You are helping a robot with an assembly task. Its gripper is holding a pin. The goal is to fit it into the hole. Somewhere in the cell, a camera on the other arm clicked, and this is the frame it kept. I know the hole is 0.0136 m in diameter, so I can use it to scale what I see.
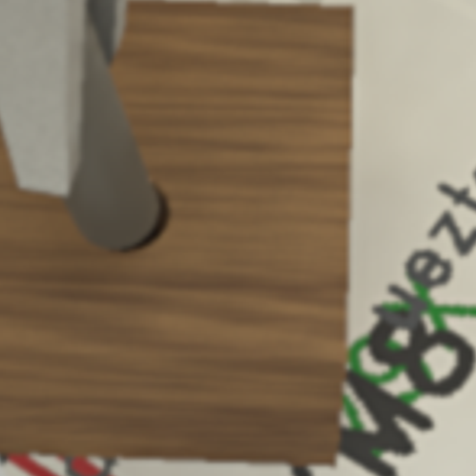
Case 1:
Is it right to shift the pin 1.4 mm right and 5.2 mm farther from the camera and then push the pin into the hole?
No. Swing the pin's top 6° right and 12° farther from the camera, pivoting on its tip. Then make that move, and push it straight in.
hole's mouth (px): (125,212)
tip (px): (115,208)
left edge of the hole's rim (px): (81,219)
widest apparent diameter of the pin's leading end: 86 px
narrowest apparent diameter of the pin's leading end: 80 px
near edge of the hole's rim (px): (131,250)
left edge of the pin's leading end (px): (73,216)
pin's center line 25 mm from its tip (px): (85,143)
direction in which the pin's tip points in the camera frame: [0.07, 0.21, 0.97]
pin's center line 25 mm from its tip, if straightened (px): (99,104)
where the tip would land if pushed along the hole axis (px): (120,242)
